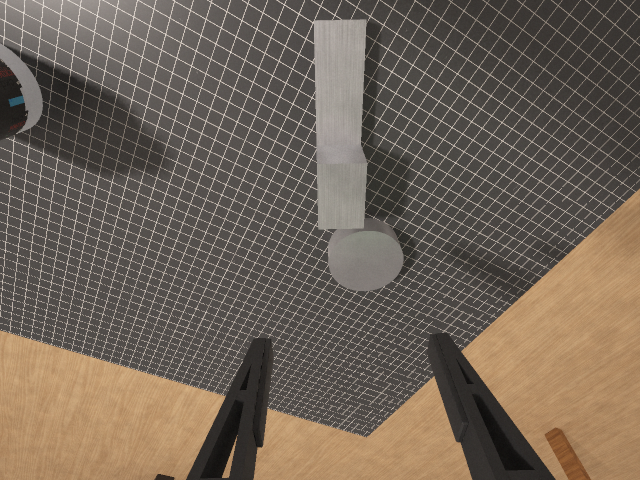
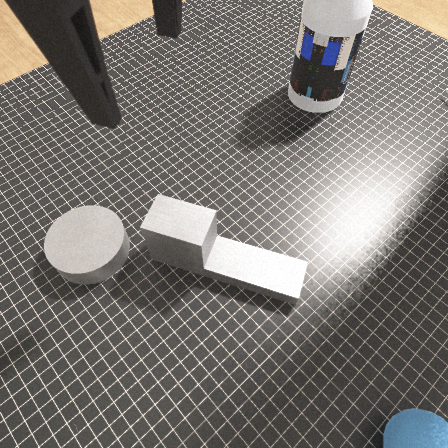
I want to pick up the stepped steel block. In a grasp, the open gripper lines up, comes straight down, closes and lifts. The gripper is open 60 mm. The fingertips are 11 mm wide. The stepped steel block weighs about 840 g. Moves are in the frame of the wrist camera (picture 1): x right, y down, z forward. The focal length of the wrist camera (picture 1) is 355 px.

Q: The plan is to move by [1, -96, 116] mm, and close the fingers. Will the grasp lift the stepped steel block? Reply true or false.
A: true

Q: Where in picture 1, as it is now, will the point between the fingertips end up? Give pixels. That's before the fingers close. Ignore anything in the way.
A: [338, 162]

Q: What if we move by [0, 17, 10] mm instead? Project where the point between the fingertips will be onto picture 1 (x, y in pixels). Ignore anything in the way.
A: [348, 380]

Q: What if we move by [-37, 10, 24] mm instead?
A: [263, 352]
